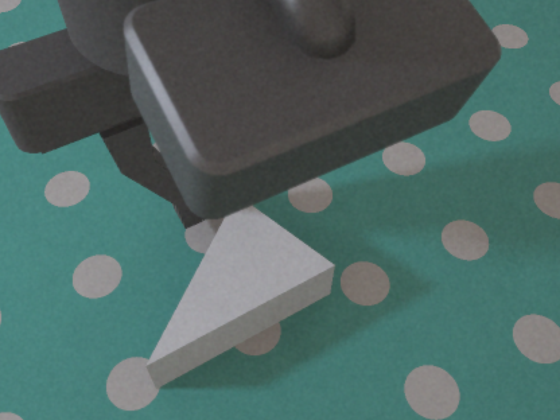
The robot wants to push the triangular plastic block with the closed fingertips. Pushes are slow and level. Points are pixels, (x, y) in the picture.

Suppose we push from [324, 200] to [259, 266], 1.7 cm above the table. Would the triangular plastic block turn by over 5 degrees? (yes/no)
no
